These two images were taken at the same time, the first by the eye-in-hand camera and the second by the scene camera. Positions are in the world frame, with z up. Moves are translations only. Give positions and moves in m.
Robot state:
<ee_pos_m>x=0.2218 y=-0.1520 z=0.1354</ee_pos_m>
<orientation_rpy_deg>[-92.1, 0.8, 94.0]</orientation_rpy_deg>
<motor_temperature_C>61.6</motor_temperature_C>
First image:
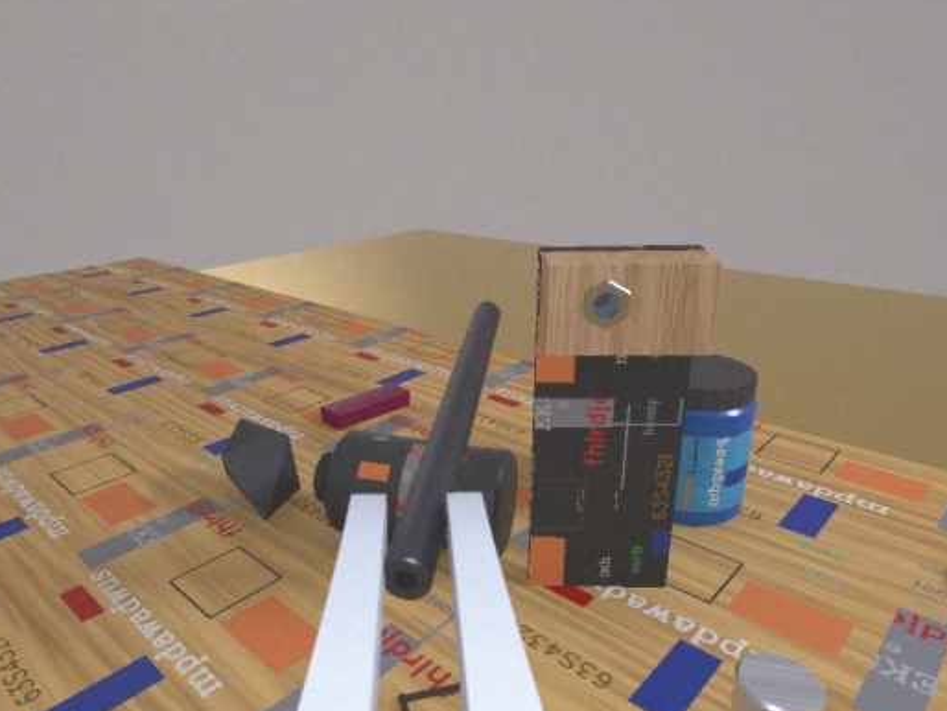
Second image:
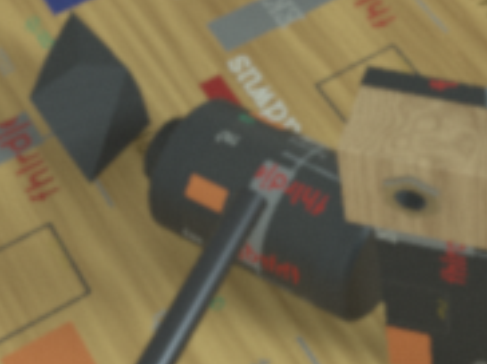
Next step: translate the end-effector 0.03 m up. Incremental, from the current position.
x=0.0000 y=0.0000 z=0.0300
